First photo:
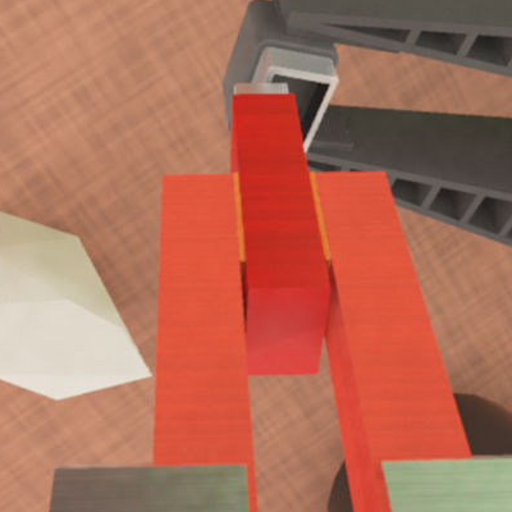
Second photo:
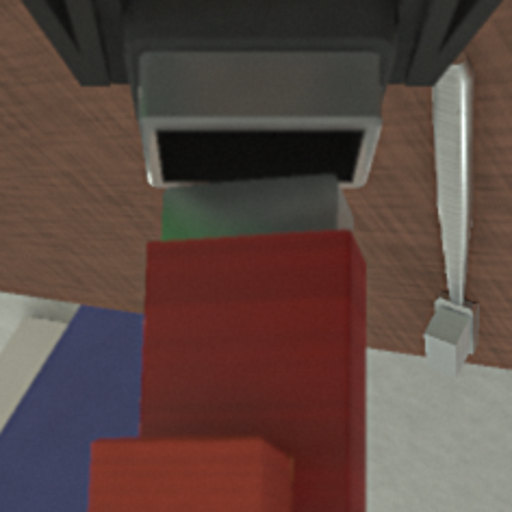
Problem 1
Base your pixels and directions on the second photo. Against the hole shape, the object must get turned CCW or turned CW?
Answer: CW

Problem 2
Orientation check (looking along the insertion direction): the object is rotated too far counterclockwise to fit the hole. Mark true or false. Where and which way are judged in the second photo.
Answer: True

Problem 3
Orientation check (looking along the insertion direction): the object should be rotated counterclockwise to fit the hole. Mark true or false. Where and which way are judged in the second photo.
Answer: False

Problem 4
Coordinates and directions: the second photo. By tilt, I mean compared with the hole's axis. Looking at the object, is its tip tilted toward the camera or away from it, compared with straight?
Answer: toward

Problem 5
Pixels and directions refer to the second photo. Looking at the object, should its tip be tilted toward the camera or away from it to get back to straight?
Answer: away

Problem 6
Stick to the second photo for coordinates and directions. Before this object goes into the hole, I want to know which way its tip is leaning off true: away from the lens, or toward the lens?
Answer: Toward the lens

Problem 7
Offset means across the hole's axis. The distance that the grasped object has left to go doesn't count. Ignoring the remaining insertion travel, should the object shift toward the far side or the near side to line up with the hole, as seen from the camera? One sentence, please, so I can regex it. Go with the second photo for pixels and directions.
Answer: It should shift toward the near side.

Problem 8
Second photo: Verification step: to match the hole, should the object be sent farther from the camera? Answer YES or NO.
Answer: NO
